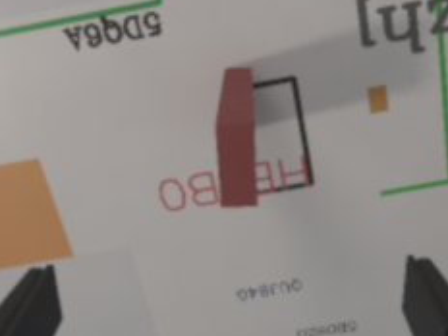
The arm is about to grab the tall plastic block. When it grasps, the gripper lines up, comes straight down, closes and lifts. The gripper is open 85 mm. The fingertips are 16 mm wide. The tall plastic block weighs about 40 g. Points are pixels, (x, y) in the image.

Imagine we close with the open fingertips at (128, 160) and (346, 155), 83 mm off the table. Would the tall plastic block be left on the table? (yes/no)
no
